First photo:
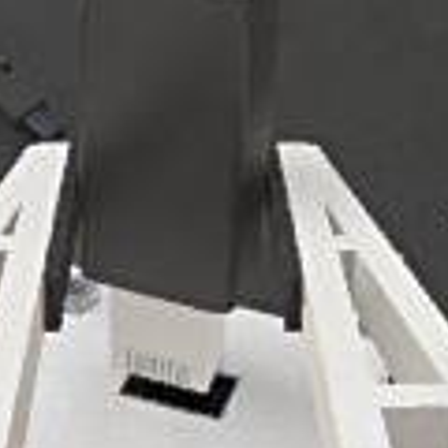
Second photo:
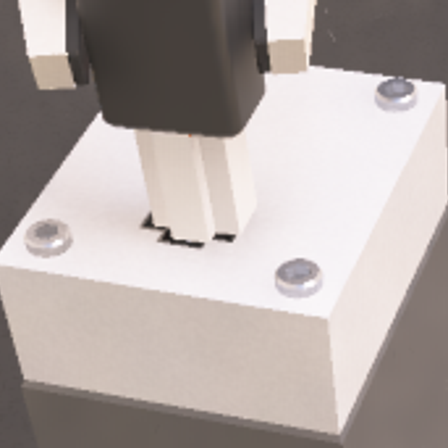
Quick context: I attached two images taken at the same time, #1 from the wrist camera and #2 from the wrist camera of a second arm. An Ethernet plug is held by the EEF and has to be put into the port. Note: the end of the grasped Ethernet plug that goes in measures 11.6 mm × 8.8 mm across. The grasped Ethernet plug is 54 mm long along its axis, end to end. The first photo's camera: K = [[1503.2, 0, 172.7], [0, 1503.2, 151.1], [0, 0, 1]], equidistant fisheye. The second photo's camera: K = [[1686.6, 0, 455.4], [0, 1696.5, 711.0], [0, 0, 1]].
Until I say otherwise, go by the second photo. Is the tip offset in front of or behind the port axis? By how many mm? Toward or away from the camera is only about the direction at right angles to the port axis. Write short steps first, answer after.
The second photo: tip at (206, 216), port at (196, 217)
The first photo: tip at (167, 362), port at (180, 386)
Let g be the gap along the axis, d the offset away from the second photo's camera, and s the offset to the right in the second photo
s ≈ 1.3 mm
In the second photo it looks -0.1 mm out along the axis: 0.82 g + 0.57 d = -0.1
In the first photo it looks 2.8 mm out along the axis: 0.7 g - 0.71 d - 0.08 s = 2.8
Solving: g = 1.6 mm, d = -2.5 mm
Answer: in front, 2.5 mm
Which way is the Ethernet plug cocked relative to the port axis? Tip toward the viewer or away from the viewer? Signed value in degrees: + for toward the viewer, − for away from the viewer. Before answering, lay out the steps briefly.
If it were straight, the Ethernet plug would be seen about 55° from end-on
It's seen about 57° from end-on
Its tail end leans 57 - 55 = 2° away from the viewer, so its tip points toward the viewer
Answer: 2
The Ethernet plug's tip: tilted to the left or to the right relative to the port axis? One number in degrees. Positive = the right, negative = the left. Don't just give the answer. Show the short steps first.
Tip at (206, 216)
20 mm back along its center line: (178, 70)
If it were straight, that would be at (183, 72)
The difference has a component of 4.3 px to the left
At about 8.5 px/mm, that's 4.3 / 8.5 = 0.5 mm
Its tail end leans asin(0.5 / 20) = 1° that way, so its tip points to the right
Answer: 1
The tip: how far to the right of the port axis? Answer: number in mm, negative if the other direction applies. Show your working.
Tip at (206, 216), port at (196, 217)
Gap along the axis ≈ 1.6 mm
Pushed straight in, it lands at (207, 227)
Its miss has a component of 10.0 px to the right
Scale that way ≈ 7.81 px/mm
Offset = 10.0 / 7.81 = 1.3 mm
Answer: 1.3
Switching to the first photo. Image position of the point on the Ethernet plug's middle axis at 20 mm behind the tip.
(171, 233)
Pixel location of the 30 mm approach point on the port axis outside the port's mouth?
(180, 182)
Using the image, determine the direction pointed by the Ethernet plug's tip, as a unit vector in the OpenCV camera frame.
[-0.03, 0.79, 0.61]
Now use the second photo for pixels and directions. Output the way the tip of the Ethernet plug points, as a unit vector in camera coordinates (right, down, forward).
[0.05, 0.64, 0.77]
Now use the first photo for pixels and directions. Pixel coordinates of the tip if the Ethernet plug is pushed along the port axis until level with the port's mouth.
(167, 372)
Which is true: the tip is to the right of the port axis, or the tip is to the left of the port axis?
left
